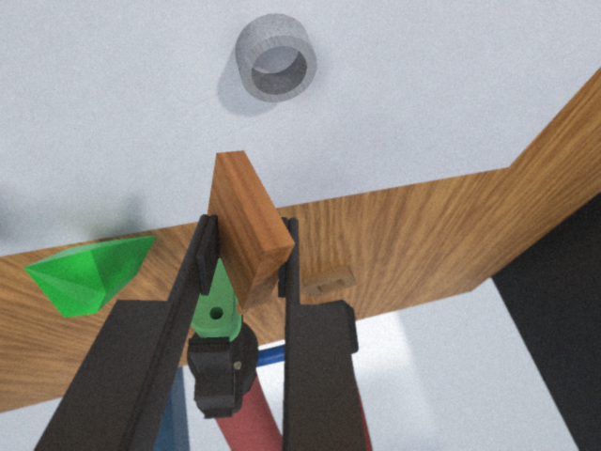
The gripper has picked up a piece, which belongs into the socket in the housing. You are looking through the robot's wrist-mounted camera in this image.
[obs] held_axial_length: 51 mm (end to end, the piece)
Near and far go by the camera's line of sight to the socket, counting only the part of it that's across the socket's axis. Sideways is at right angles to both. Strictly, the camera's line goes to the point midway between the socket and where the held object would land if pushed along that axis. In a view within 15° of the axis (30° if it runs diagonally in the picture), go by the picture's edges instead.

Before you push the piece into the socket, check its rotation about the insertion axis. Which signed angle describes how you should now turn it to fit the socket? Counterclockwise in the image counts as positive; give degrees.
-22°
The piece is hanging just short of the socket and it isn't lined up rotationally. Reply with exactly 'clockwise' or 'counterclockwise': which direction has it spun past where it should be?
counterclockwise
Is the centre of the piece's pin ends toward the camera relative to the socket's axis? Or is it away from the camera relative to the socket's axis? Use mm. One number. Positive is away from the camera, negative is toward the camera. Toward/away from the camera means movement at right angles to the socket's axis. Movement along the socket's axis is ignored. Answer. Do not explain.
-4
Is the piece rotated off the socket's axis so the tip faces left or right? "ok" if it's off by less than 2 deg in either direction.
left
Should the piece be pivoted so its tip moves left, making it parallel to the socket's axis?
no
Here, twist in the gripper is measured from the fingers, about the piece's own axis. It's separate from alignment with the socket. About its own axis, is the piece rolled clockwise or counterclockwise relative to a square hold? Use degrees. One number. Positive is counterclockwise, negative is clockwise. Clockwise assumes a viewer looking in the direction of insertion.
27
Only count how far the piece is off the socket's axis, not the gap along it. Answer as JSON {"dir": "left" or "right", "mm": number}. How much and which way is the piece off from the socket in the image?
{"dir": "right", "mm": 5}
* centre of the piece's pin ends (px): [229, 279]
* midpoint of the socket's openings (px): [217, 281]
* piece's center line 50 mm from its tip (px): [253, 195]
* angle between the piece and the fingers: 74 deg
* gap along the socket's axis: 6 mm
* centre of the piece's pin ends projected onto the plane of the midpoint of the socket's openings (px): [231, 285]
